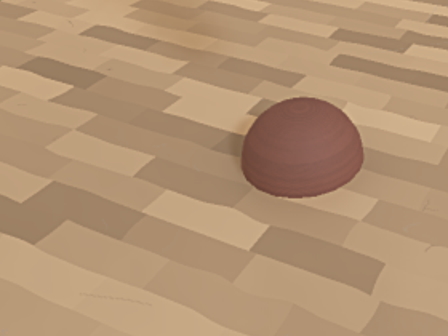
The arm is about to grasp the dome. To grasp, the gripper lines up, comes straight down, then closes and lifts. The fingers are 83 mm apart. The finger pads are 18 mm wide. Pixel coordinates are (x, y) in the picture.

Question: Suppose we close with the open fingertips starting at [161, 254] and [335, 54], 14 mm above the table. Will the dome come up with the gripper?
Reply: No.
